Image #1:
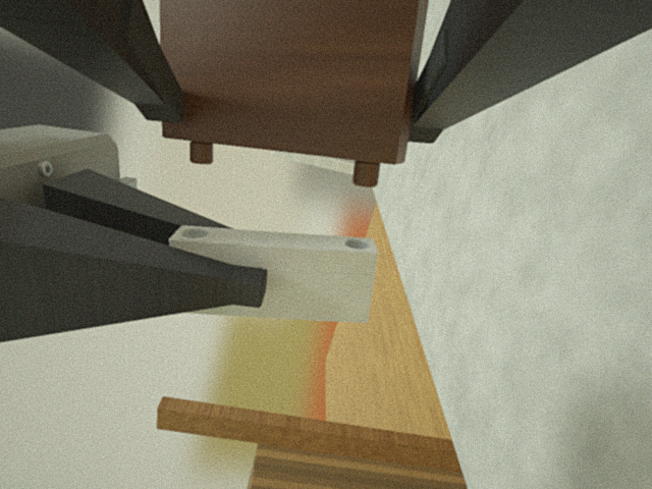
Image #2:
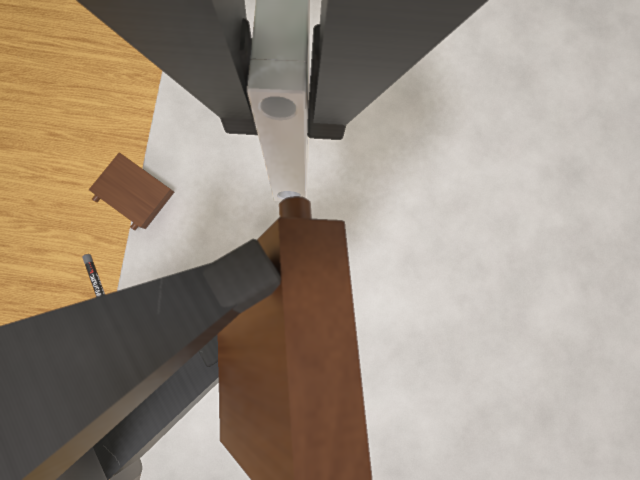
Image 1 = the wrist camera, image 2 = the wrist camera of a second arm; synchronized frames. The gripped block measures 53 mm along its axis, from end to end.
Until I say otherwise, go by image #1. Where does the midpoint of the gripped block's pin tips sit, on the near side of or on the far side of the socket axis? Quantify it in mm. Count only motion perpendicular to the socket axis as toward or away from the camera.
near side, 4.7 mm
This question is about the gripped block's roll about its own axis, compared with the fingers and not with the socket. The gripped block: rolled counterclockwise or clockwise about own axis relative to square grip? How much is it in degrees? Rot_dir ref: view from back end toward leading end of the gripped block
clockwise, 22.0°
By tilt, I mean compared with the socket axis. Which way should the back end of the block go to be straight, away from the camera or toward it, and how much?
Toward the camera, 6.5 degrees.
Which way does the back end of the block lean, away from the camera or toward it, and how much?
Away from the camera, 6.5 degrees.
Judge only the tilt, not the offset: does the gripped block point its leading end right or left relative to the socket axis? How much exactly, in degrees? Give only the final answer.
left, 1.5°
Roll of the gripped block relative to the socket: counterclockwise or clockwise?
clockwise
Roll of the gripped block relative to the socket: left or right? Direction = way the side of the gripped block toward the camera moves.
left
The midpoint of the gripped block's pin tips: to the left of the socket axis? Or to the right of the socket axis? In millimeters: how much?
left, 0.6 mm
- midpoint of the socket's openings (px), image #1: (276, 238)
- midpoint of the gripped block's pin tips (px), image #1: (277, 173)
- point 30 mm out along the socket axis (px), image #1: (280, 133)
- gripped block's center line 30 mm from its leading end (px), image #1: (284, 48)
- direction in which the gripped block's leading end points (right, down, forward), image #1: [-0.10, 0.96, 0.27]
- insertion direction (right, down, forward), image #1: [-0.08, 0.92, 0.38]
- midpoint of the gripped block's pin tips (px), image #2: (262, 233)
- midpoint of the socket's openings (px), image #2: (285, 162)
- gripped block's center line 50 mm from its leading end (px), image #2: (273, 452)
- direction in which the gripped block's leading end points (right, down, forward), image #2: [-0.09, -0.97, 0.24]
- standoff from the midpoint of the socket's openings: 20.1 mm
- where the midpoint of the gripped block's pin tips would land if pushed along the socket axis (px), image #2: (267, 161)
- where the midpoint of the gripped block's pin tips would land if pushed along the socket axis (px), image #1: (274, 244)
